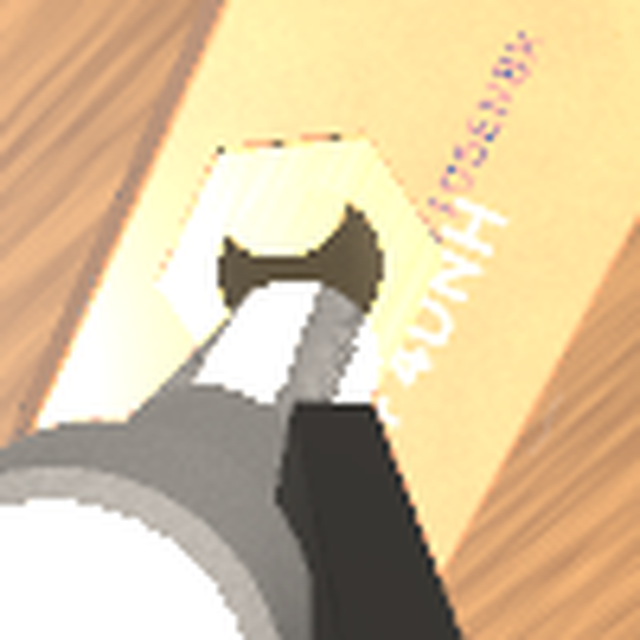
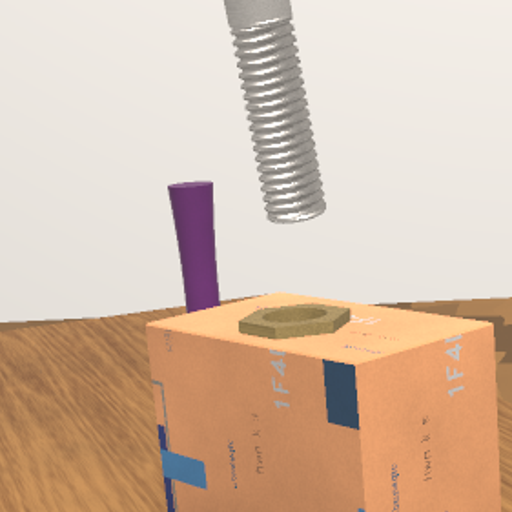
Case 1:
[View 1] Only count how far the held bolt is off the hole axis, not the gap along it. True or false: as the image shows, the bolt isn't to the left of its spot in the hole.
False
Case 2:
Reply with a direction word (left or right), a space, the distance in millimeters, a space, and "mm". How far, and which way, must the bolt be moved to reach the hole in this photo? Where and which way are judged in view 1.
right 1.3 mm
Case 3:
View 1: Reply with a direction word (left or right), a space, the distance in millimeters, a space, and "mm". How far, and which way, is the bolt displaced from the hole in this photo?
left 1.3 mm
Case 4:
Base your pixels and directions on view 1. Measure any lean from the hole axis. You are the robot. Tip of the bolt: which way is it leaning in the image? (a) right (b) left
a
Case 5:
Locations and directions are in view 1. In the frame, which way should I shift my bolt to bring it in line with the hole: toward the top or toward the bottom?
top
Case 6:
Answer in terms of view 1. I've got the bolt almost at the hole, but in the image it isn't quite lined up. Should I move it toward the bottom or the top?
top
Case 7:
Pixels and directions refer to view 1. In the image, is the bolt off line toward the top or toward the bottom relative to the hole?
Toward the bottom
